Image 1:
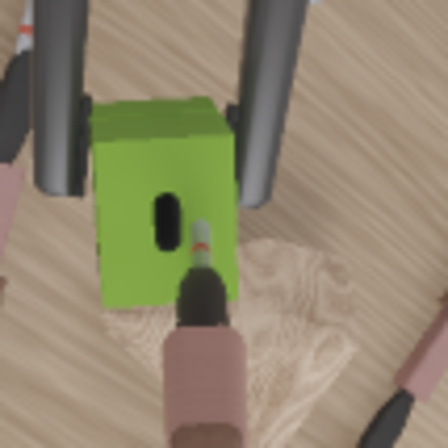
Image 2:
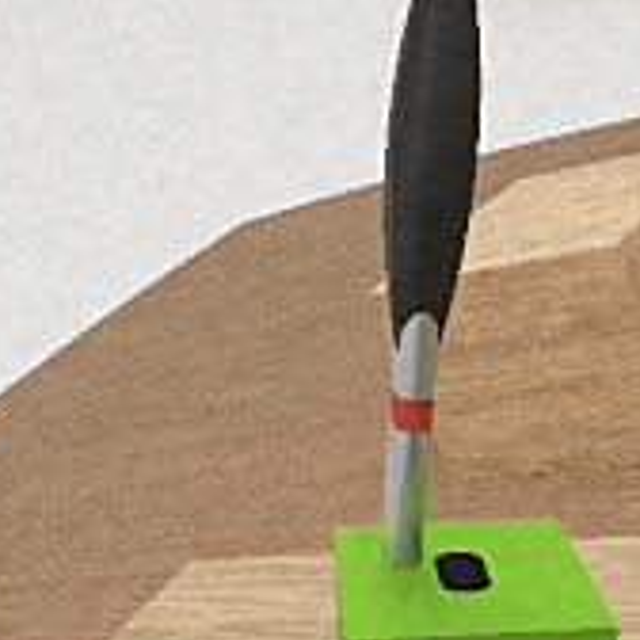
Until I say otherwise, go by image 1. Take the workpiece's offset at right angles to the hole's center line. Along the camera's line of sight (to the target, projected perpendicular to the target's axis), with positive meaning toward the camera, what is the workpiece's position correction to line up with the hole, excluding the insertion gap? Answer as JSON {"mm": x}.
{"mm": 4}
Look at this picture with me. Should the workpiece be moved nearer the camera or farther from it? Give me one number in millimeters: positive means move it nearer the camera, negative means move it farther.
+4 mm
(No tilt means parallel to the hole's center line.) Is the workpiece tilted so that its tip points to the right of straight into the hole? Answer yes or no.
yes
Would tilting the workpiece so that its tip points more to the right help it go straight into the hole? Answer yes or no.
no
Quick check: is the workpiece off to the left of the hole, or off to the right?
It's off to the right.
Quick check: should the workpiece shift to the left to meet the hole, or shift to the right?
It should shift to the left.
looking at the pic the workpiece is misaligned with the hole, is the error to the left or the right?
to the right
